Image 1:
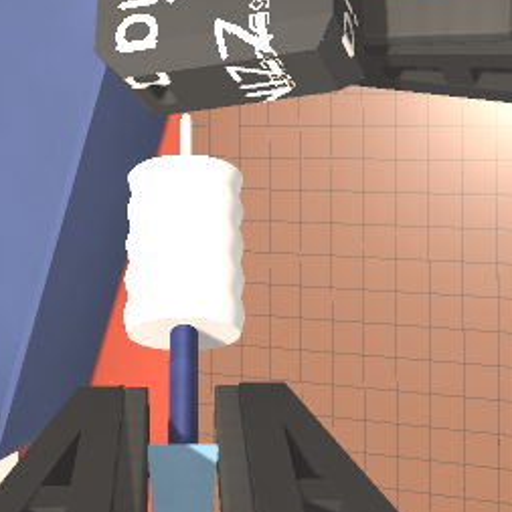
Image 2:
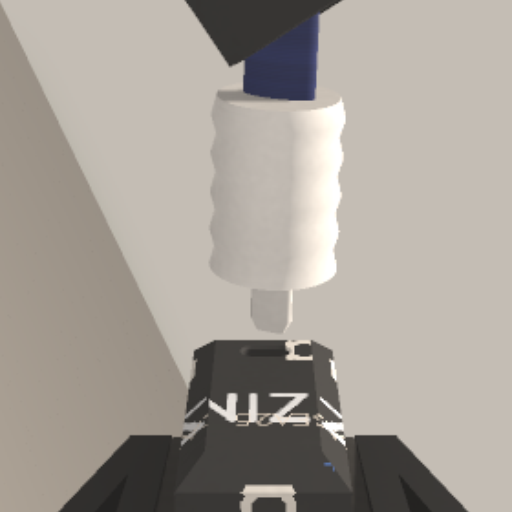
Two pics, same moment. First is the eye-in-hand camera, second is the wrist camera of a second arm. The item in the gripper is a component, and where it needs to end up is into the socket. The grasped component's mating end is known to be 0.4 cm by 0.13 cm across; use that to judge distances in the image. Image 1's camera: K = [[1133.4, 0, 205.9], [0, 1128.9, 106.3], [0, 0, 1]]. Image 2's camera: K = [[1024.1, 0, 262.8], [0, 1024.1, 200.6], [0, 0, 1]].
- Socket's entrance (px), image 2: (266, 350)
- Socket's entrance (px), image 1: (161, 94)
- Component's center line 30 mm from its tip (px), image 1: (183, 412)
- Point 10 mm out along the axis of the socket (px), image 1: (158, 181)
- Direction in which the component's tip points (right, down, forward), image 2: [-0.03, 0.94, 0.34]
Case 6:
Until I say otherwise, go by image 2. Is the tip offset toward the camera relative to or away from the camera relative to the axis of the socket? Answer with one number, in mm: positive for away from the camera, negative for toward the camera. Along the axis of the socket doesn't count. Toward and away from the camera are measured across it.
-3.0
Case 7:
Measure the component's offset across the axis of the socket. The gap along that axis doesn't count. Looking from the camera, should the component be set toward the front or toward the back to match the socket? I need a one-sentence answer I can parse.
It should be set toward the back.
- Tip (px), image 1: (186, 120)
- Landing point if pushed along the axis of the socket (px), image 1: (187, 88)
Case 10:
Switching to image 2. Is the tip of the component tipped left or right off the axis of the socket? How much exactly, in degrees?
Left, 2°
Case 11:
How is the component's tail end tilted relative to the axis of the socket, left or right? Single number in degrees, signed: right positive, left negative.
2
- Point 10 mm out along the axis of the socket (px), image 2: (266, 256)
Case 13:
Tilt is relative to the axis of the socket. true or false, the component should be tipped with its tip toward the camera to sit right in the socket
true
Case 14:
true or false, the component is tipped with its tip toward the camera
false
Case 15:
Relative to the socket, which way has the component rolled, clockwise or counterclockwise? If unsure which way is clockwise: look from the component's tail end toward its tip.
Clockwise
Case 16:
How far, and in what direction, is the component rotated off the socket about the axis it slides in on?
21 degrees clockwise
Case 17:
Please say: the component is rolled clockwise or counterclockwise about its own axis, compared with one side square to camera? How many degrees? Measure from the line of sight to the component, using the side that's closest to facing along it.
Clockwise, 19°
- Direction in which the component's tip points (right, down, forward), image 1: [0.00, -0.88, 0.47]
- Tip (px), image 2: (270, 330)
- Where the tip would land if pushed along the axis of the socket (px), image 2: (270, 365)
